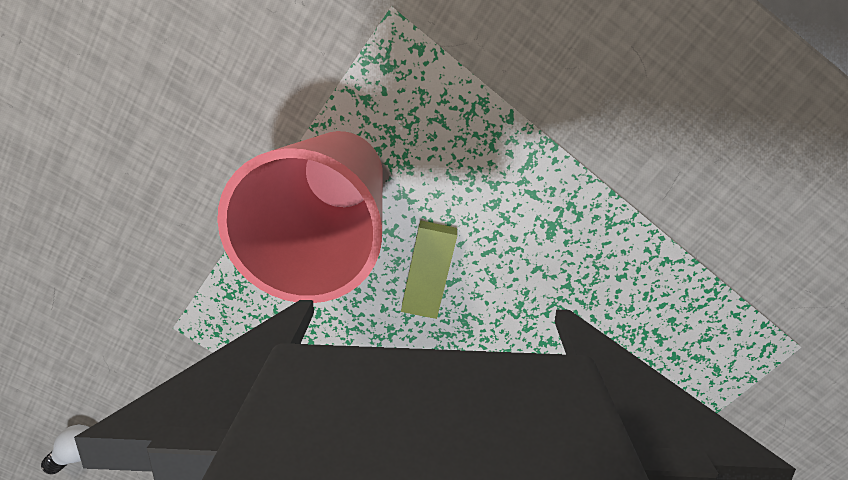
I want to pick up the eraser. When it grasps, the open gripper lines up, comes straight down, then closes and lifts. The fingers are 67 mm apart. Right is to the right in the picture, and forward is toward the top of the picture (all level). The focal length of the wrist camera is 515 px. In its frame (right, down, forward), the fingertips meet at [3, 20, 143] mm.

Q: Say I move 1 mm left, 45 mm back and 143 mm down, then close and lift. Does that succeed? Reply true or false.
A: true

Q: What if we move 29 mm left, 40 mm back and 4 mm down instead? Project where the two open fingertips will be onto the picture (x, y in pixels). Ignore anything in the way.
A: [235, 409] and [447, 418]

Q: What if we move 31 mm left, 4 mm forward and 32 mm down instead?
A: [242, 248] and [442, 255]

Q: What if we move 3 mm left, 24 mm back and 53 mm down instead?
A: [342, 293] and [513, 299]

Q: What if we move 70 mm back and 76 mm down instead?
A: [363, 357] and [508, 363]
